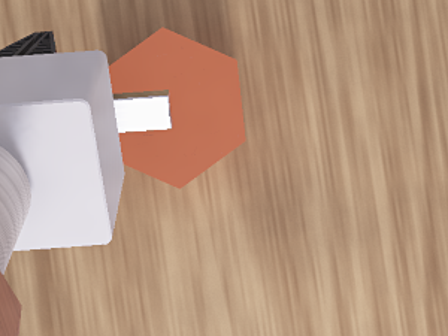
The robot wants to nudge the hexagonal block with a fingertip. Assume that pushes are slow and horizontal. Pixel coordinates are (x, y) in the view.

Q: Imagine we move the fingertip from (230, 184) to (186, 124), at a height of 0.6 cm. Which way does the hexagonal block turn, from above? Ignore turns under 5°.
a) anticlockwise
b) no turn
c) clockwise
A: b

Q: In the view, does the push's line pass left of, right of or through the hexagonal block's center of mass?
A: Through it

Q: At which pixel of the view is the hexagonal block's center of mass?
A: (174, 108)

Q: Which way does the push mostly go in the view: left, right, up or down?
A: up
